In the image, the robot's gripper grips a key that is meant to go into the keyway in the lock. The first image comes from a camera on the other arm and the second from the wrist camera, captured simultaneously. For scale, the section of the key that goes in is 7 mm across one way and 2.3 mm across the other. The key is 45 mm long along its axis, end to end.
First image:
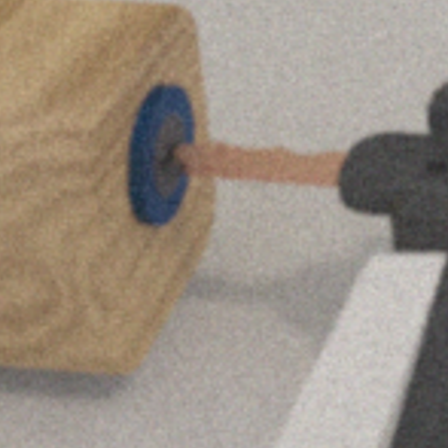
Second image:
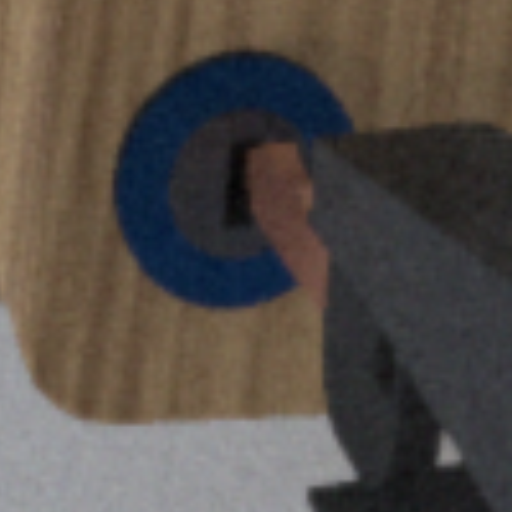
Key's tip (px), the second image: [261, 160]

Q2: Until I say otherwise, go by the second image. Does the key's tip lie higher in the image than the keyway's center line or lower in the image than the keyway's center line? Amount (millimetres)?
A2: Higher, 1.9 mm
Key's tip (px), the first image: [176, 156]
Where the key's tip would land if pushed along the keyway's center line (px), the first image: [175, 156]
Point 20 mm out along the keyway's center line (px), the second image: [302, 272]
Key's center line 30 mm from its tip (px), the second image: [361, 298]

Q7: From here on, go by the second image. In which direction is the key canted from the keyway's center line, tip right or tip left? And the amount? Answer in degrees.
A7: 0°

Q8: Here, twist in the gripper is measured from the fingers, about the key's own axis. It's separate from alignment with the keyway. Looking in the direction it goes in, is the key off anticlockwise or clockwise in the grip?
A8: clockwise
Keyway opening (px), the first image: [169, 155]
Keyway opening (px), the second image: [242, 183]
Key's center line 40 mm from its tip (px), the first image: [430, 175]
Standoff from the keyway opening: 0.2 mm
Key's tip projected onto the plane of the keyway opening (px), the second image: [260, 159]
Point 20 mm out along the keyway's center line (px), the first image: [297, 164]
